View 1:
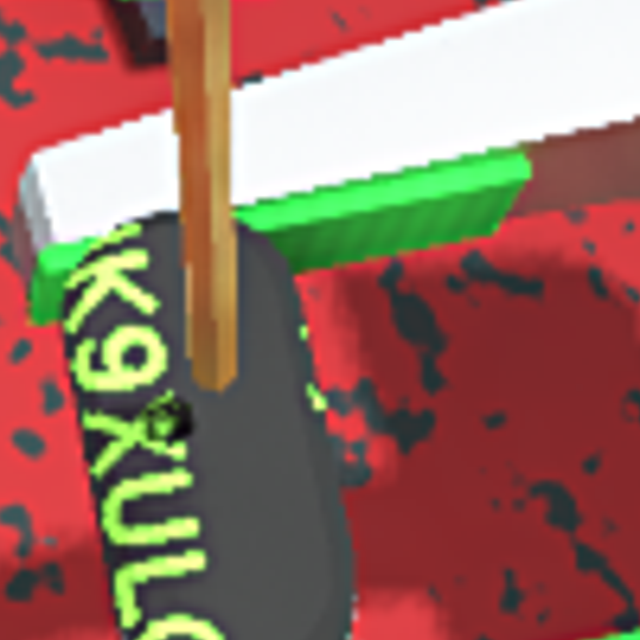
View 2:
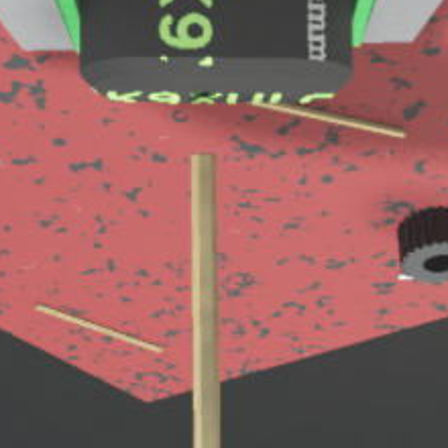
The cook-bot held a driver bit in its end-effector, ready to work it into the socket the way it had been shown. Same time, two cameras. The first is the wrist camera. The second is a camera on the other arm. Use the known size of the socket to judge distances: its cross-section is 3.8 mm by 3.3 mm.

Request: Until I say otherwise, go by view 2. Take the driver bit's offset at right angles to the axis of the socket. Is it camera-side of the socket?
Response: Yes.
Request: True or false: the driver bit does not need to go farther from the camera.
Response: False
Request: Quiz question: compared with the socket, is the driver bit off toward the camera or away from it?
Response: Toward it
